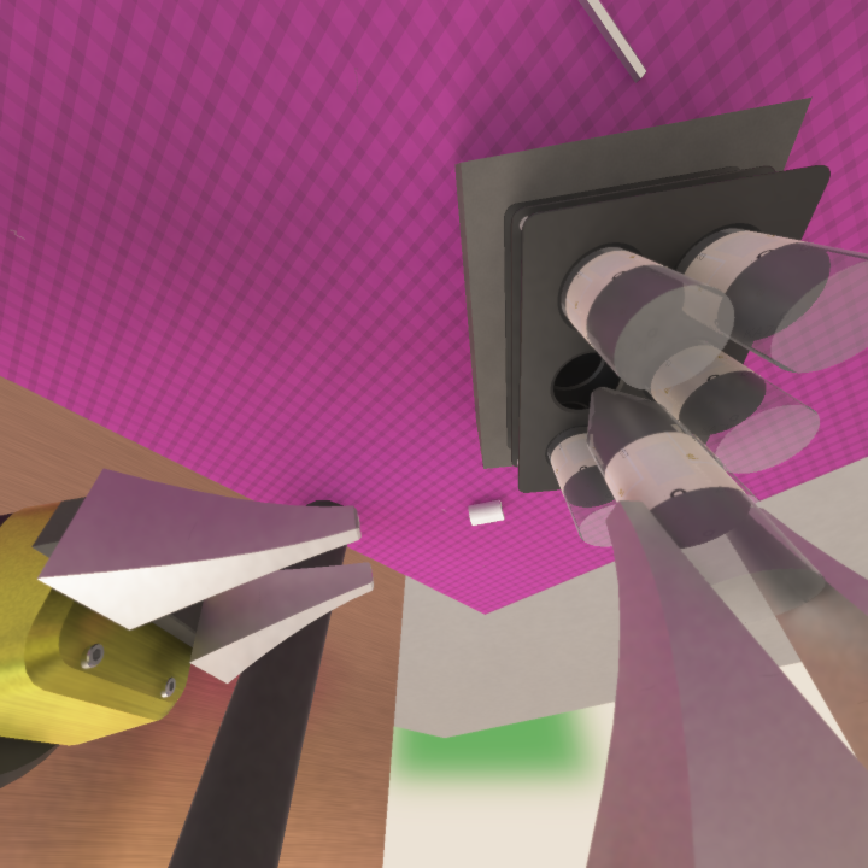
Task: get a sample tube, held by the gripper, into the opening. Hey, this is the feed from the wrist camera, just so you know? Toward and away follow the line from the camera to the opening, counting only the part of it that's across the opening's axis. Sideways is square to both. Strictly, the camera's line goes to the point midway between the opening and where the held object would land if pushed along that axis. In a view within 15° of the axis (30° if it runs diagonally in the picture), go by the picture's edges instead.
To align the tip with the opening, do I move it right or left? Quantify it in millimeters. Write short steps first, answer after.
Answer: Tip at (599,394), opening at (587,383)
Gap along the axis ≈ 8.4 mm
Pushed straight in, it lands at (592,383)
Its miss has a component of 4.0 px right
Scale that way ≈ 2.62 px/mm
Offset = 4.0 / 2.62 = 1.5 mm
Final answer: left, 1.5 mm
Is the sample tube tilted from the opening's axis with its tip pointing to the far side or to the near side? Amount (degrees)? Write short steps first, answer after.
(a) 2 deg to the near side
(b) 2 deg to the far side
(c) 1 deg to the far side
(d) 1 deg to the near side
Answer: Tip at (599,394)
50 mm back along its center line: (667,489)
If it were straight, that would be at (666,486)
The difference has a component of 3.1 px to the far side
At about 2.18 px/mm, that's 3.1 / 2.18 = 1.4 mm
Its rear end leans asin(1.4 / 50) = 2° that way, so its tip points to the near side
Final answer: a
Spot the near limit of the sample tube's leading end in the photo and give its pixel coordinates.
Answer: (596,388)
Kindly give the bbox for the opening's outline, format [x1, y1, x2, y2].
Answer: [553, 353, 621, 410]
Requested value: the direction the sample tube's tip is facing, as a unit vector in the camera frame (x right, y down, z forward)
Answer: [-0.01, -0.64, 0.77]
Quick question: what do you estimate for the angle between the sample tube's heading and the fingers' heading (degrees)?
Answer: 0 deg
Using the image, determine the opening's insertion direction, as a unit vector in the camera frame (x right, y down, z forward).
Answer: [0.01, -0.62, 0.79]
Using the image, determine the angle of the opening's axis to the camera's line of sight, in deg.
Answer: 37 deg
